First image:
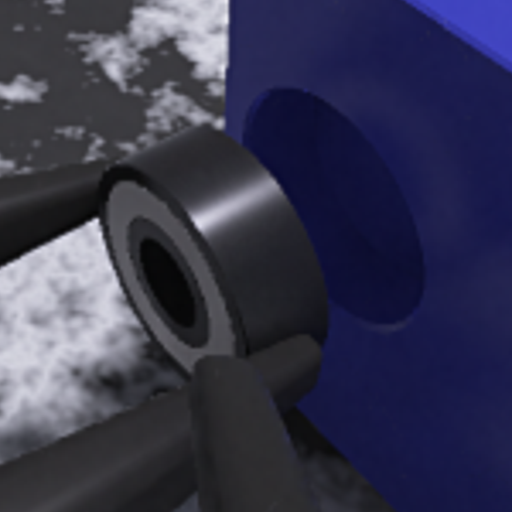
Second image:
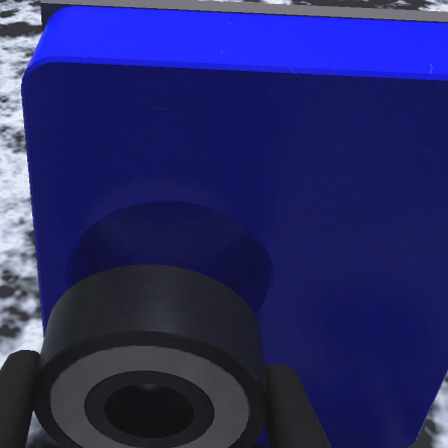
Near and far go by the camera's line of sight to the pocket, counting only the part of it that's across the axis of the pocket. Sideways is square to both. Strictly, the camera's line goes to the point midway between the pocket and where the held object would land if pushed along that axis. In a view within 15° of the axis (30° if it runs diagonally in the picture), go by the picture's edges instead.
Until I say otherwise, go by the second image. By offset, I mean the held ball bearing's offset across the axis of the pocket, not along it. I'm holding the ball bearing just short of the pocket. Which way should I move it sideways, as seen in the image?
Right.

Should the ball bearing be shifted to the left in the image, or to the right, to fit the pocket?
It should be shifted to the right.

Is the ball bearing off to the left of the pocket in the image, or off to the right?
It's off to the left.

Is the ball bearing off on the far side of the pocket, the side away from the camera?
Yes

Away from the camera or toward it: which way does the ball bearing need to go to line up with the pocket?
toward
